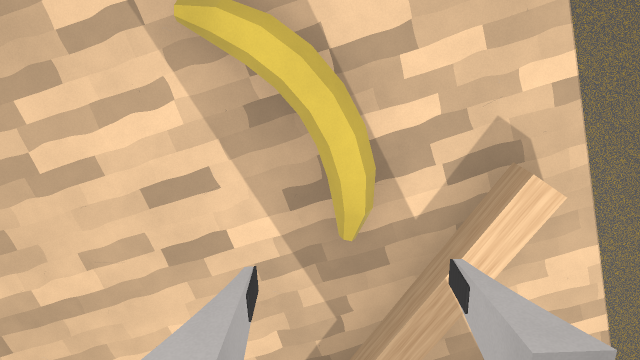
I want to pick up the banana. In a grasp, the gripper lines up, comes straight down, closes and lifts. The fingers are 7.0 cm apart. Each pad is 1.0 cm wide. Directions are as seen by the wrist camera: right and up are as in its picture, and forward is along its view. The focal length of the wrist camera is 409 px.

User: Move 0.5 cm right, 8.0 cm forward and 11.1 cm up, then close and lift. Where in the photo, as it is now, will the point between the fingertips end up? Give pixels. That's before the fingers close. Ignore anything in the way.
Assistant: [350, 44]

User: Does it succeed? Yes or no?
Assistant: No
